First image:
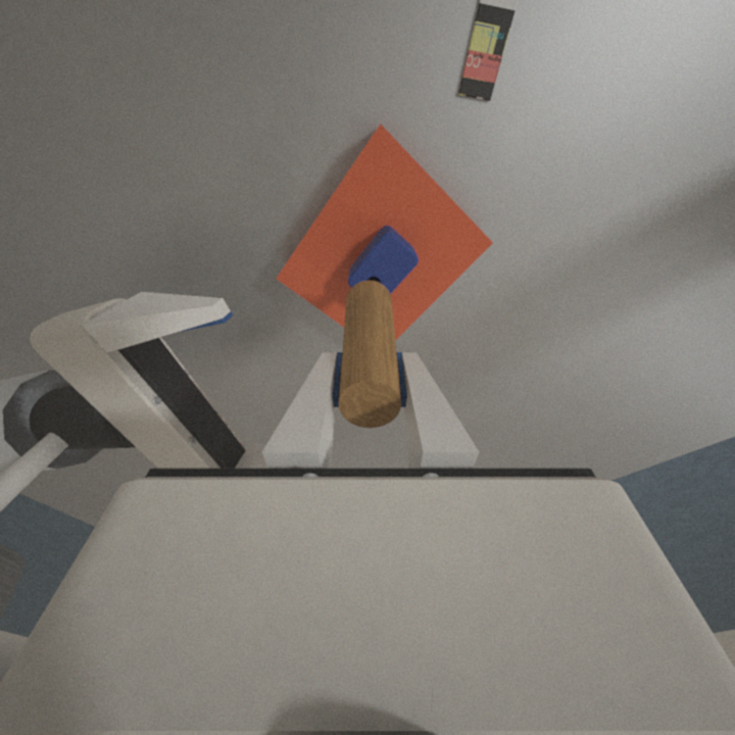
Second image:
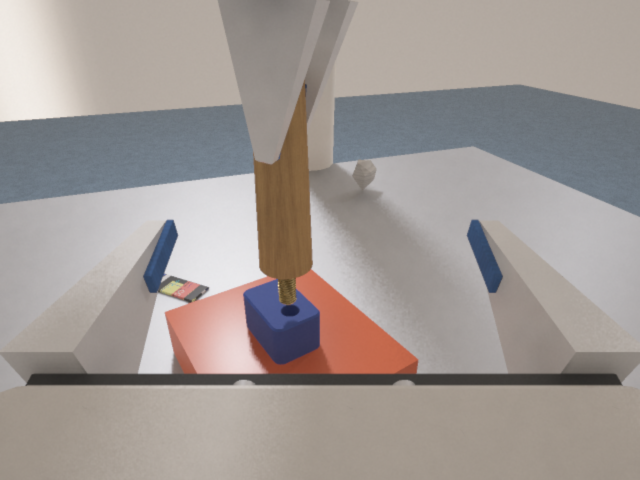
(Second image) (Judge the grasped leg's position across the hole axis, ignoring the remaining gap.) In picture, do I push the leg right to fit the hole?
Yes
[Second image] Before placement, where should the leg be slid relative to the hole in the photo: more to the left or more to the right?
It should be slid more to the right.
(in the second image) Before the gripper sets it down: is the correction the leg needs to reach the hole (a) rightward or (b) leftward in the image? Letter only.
a
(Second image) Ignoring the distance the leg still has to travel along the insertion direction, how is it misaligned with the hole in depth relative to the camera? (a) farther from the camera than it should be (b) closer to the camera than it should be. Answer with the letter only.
b
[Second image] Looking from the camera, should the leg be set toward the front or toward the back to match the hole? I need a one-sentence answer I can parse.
It should be set toward the back.
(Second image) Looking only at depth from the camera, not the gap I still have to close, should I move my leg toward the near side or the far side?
Toward the far side.
